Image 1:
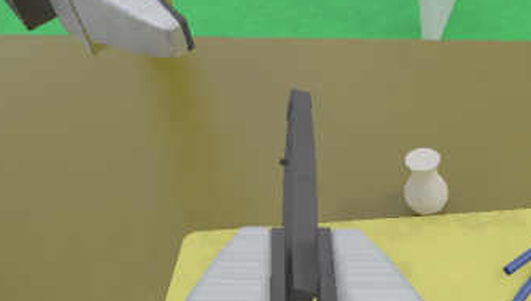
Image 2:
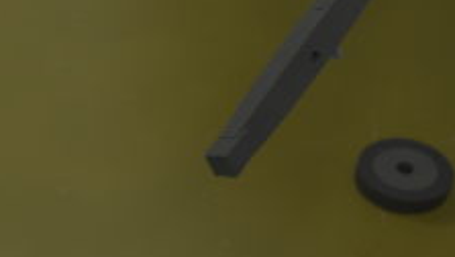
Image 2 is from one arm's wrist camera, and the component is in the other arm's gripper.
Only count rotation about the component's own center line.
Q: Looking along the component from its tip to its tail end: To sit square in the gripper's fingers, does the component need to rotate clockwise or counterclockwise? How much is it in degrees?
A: Clockwise, 13 degrees
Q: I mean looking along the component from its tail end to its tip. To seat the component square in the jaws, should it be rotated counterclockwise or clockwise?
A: Counterclockwise
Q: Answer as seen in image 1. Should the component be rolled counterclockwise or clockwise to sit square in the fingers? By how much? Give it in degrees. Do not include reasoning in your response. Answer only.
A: Counterclockwise, 13 degrees
